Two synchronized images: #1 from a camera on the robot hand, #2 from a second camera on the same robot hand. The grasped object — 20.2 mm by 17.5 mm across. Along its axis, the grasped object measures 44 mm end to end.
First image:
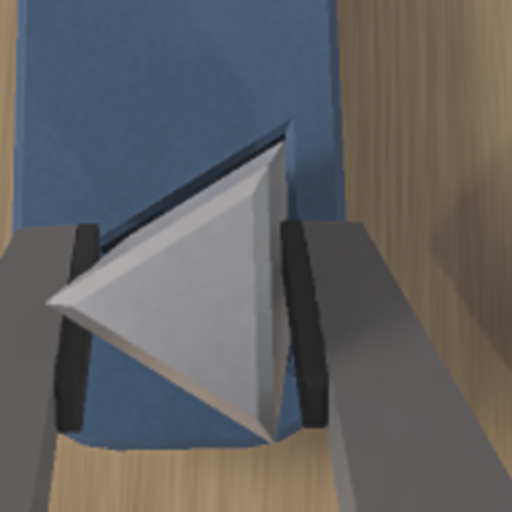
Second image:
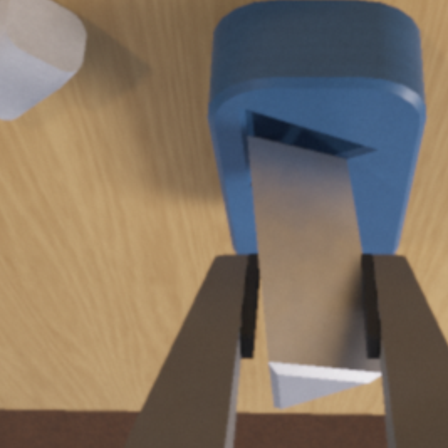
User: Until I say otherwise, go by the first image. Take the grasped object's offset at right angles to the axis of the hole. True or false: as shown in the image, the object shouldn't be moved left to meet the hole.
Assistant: False
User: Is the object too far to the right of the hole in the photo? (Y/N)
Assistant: Y
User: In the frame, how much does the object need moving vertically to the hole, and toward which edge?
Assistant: 1.6 mm, toward the bottom edge
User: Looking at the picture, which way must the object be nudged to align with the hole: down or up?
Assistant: Down
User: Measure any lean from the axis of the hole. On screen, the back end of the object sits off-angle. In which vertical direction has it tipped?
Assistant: Down
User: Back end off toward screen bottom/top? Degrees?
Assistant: Toward screen bottom, 4°
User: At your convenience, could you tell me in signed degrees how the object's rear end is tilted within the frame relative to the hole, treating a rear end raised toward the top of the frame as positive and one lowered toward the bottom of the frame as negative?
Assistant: -4°
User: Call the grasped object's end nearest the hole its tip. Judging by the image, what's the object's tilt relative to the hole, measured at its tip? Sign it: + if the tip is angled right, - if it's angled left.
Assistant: 6°
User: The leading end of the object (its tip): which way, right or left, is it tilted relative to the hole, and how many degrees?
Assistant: Right, 6°
